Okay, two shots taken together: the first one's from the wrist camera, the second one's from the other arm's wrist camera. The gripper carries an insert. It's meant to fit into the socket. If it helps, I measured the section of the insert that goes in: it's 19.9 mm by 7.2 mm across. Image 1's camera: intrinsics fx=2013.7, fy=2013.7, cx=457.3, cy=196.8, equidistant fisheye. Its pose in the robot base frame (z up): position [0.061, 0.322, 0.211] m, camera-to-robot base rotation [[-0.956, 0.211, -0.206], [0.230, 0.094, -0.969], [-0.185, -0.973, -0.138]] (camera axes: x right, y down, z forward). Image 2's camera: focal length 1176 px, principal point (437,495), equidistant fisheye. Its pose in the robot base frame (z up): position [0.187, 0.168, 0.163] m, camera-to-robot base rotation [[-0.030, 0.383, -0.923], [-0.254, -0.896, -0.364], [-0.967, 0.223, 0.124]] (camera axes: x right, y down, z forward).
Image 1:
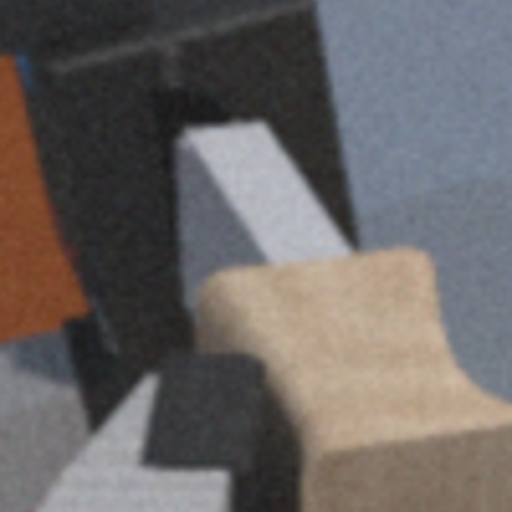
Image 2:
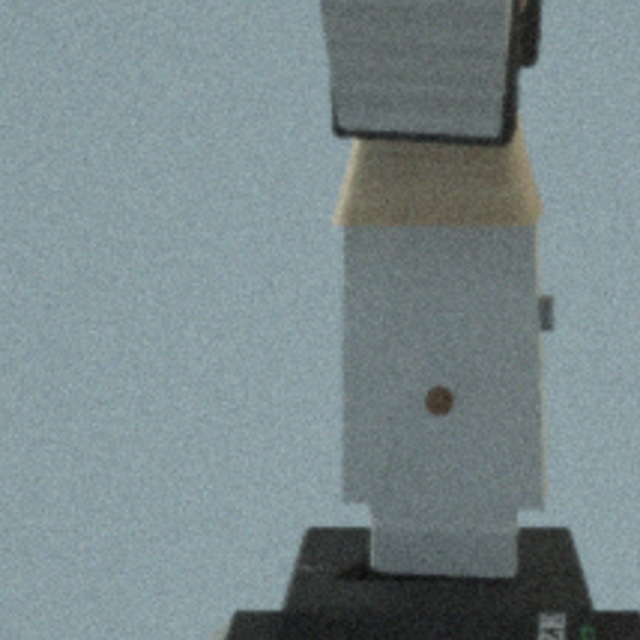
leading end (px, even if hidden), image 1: (210,217)
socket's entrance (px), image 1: (201,171)
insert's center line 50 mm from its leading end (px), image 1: (327,398)
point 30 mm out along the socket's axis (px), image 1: (267,267)
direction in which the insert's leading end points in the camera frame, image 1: [-0.32, -0.31, 0.90]
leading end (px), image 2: (447,565)
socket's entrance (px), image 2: (407,566)
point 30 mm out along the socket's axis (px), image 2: (405,352)
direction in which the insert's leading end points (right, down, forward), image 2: [0.01, 0.94, 0.33]
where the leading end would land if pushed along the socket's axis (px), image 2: (447,567)
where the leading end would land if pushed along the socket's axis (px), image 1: (209,216)
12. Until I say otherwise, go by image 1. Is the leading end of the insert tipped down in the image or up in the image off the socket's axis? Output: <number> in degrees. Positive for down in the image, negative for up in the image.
0.7
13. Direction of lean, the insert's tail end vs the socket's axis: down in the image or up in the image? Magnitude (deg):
up, 0.7 degrees
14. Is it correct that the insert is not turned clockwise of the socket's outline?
No
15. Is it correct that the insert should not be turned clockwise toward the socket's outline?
Yes
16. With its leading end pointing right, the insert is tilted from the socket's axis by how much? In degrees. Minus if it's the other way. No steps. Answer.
0.7
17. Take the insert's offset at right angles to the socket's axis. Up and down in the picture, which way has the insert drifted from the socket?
Down
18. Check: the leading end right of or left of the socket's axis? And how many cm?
right, 0.07 cm
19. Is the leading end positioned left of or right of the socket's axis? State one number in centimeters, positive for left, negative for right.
-0.07
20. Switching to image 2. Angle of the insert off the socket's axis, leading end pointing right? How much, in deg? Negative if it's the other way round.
0.8
